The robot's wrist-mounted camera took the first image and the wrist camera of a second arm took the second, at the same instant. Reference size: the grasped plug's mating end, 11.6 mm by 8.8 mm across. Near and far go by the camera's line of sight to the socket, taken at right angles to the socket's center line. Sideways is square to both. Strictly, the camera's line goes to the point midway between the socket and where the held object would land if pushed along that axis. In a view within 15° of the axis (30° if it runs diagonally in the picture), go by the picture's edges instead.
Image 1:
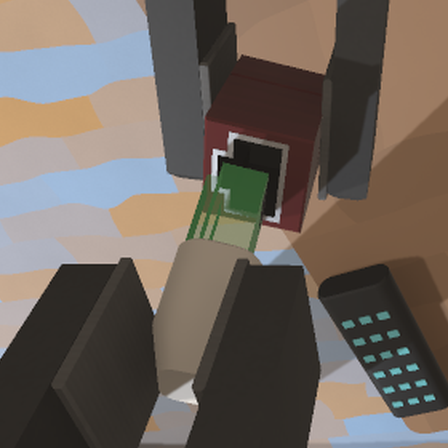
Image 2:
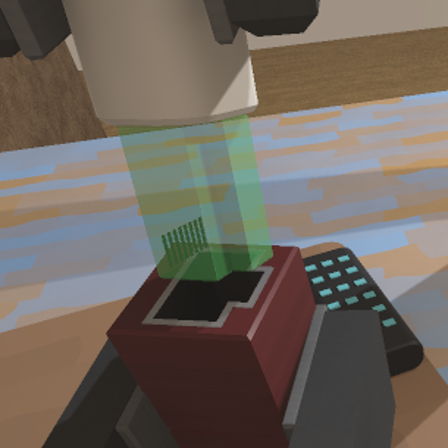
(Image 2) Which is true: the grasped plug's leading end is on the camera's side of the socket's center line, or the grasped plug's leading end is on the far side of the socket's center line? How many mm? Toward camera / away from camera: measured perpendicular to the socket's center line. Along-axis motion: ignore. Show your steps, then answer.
Image 2: tip at (217, 262), socket at (207, 284)
Image 1: tip at (244, 193), socket at (255, 179)
Let g be the gap along the axis, d the offset away from image 2's camera, and s the offset to the right in image 2
s ≈ 1.9 mm
In image 2 it looks 1.9 mm out along the axis: 0.84 g + 0.55 d - 0.01 s = 1.9
In image 1 it looks -0.8 mm across the axis (right is positive): 0.75 d - 0.66 s = -0.8
Solving: g = 1.9 mm, d = 0.6 mm
Final answer: far side, 0.6 mm

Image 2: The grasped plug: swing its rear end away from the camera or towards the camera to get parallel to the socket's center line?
towards

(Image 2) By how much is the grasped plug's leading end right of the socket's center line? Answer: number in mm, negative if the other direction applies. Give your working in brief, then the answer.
Tip at (217, 262), socket at (207, 284)
Gap along the axis ≈ 1.8 mm
Pushed straight in, it lands at (223, 276)
Its miss has a component of 18.0 px right
Scale that way ≈ 9.27 px/mm
Offset = 18.0 / 9.27 = 1.9 mm
Final answer: 1.9

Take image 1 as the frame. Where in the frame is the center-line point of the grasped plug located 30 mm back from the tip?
(194, 364)

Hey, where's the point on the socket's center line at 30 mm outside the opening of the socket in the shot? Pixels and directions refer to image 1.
(205, 303)

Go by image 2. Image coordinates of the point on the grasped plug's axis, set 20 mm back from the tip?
(170, 58)

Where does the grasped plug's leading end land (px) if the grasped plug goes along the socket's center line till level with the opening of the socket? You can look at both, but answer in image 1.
(246, 187)

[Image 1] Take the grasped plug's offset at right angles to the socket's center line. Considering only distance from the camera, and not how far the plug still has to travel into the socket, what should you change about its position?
Move it closer to the camera
